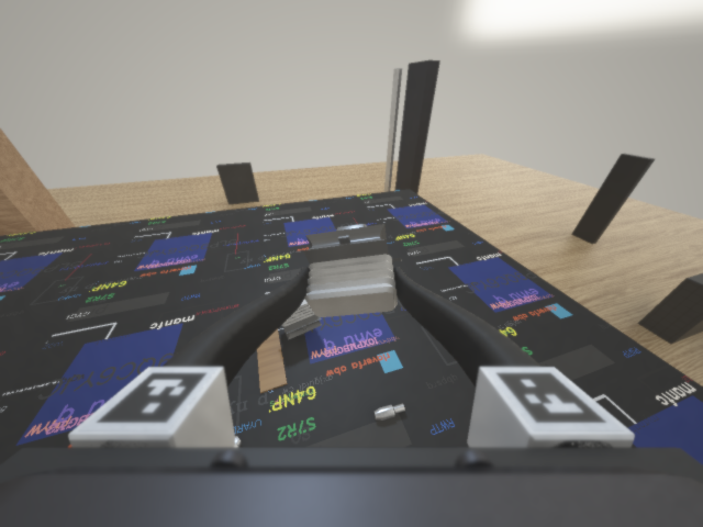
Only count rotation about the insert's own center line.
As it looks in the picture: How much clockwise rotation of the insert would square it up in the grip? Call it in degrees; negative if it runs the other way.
11
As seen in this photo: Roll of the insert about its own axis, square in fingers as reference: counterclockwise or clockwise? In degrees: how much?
Counterclockwise, 11°
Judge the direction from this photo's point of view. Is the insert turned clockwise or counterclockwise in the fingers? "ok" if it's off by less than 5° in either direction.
Counterclockwise
